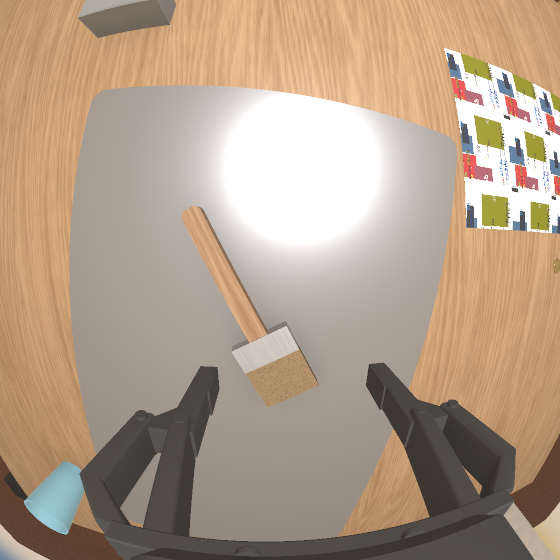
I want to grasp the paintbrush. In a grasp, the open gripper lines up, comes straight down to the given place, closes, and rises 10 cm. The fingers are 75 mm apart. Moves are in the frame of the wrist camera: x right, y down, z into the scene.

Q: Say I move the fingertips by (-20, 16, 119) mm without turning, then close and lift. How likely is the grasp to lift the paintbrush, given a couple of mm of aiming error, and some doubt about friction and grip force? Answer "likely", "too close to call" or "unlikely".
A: too close to call
